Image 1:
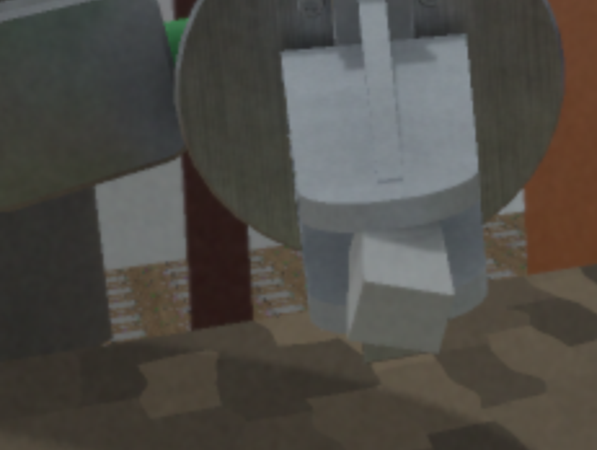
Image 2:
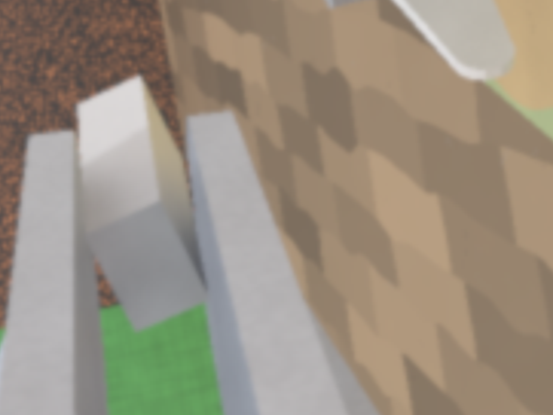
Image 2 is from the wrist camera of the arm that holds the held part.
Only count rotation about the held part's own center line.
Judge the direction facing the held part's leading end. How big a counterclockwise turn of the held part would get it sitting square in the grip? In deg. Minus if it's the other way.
19
